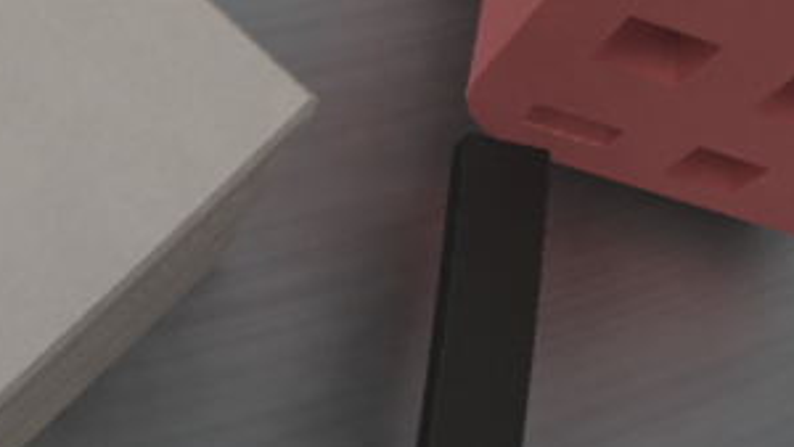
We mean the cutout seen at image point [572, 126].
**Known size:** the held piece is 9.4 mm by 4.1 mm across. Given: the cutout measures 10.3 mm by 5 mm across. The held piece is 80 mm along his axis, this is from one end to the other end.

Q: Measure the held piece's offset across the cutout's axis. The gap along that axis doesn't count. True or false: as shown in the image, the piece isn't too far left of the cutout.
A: False

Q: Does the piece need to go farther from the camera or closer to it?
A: Farther from the camera, by 5.1 mm.

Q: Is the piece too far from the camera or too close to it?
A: Too close to the camera, by 5.1 mm.

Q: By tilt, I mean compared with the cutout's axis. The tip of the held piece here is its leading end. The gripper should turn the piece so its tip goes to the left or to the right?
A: So the tip goes to the right.

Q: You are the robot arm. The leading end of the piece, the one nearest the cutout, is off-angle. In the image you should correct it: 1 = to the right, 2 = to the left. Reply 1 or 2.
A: 1

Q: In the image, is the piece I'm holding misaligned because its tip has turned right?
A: No
